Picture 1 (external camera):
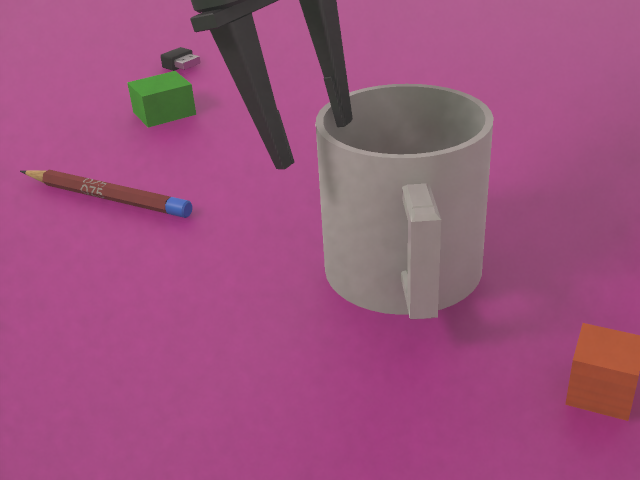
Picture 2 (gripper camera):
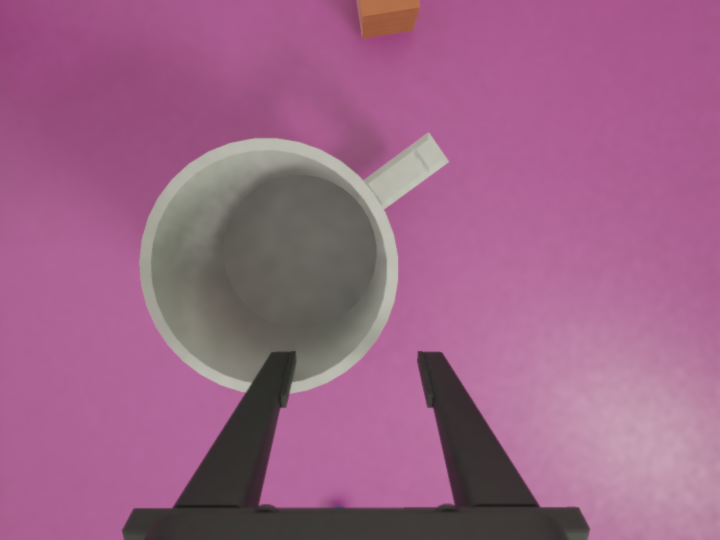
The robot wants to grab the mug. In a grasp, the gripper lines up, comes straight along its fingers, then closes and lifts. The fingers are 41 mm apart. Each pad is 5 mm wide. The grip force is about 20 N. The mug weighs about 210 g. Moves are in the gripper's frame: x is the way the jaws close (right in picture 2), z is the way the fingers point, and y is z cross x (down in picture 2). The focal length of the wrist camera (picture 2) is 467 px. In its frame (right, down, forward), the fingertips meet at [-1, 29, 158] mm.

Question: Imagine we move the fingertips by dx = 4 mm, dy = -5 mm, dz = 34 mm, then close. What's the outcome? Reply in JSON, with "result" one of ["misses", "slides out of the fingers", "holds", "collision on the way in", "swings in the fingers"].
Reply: {"result": "holds"}

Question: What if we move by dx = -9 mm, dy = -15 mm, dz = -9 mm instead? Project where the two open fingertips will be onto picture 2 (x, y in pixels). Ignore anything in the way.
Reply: [261, 328] and [393, 328]

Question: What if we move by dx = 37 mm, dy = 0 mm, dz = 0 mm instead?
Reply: [406, 356] and [527, 356]

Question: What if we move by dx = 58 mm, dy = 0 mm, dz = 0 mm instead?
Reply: [467, 356] and [587, 356]

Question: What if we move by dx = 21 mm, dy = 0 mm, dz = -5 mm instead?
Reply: [358, 363] and [482, 363]

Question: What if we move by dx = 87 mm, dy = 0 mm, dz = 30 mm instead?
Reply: [524, 316] and [626, 316]

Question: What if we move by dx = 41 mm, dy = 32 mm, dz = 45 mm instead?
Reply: [402, 364] and [492, 364]

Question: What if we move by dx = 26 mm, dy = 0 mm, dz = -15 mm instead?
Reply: [376, 382] and [508, 382]

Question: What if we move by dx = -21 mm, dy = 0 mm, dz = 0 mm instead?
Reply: [235, 356] and [356, 356]
